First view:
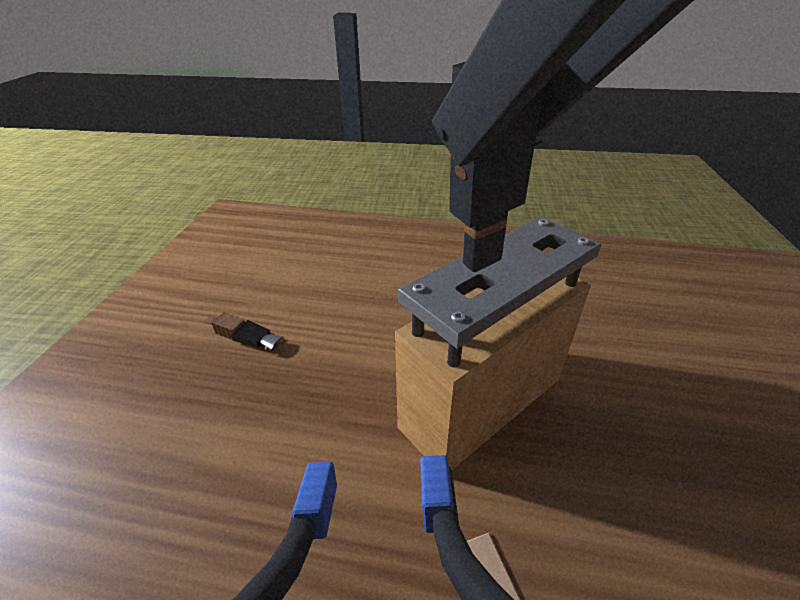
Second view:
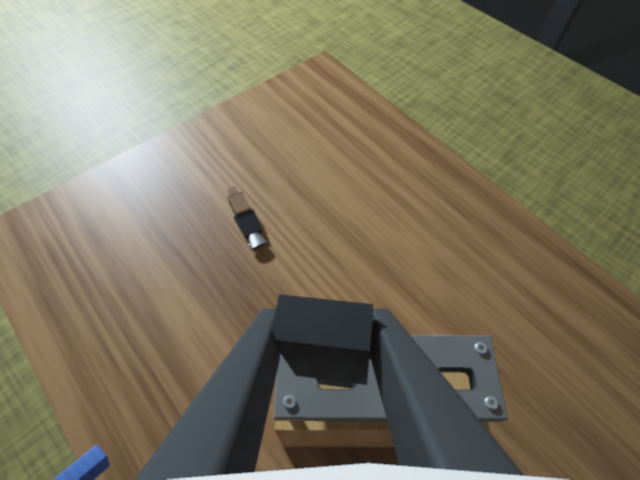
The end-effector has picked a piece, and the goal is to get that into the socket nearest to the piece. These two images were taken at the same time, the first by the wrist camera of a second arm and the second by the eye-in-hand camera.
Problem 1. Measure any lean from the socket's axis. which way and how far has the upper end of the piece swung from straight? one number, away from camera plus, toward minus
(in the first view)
-7°
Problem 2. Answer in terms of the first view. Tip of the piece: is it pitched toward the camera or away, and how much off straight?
Away, 7°
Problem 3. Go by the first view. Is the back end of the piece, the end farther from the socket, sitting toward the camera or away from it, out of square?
Toward the camera
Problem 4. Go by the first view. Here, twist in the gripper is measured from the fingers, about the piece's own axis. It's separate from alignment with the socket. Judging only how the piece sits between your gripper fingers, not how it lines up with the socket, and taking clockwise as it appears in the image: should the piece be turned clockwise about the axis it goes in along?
No
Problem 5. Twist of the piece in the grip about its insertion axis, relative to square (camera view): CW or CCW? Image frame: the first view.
CW
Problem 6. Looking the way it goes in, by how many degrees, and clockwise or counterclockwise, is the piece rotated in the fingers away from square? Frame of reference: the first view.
It's rotated 8° clockwise away from square.
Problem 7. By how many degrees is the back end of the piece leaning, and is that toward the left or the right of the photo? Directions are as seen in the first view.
2°, toward the left.
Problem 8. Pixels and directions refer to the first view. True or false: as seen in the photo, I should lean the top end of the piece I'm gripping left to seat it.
False
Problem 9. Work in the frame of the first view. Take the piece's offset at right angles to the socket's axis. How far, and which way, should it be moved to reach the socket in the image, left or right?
1.3 mm left
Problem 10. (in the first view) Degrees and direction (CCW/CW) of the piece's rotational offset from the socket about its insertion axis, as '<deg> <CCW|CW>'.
8 CW
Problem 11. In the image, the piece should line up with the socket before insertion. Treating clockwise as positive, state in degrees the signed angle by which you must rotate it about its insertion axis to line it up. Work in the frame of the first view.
-8°
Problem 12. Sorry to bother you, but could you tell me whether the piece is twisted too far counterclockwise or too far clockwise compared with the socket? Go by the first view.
Clockwise
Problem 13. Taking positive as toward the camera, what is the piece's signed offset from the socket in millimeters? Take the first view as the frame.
+2.3 mm
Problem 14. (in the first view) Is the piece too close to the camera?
Yes.
